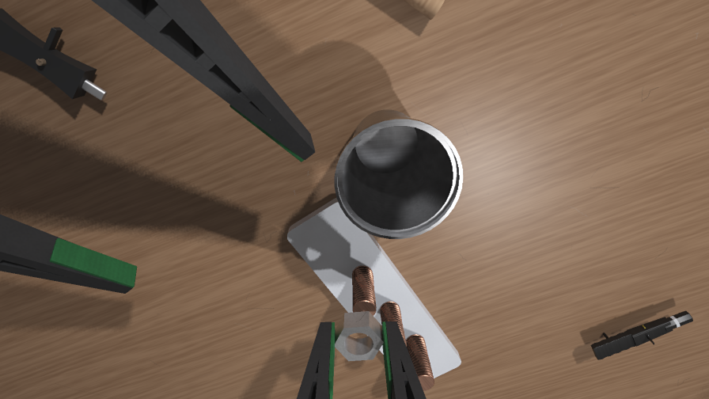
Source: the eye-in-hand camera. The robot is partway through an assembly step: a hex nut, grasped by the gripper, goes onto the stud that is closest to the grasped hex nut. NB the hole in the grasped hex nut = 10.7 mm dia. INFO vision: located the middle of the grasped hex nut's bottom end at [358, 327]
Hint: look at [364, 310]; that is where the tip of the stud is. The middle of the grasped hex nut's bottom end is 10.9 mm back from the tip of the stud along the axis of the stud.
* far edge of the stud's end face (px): [364, 319]
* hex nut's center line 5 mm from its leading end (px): [358, 337]
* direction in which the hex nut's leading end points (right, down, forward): [0.02, -0.42, 0.91]
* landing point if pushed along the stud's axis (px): [358, 309]

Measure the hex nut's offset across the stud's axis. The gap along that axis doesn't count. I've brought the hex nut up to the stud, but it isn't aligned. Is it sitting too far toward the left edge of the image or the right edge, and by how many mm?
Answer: The left edge, 2.6 mm

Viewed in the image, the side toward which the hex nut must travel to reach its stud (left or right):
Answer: Right

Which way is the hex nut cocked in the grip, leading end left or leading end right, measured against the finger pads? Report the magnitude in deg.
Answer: right, 2°
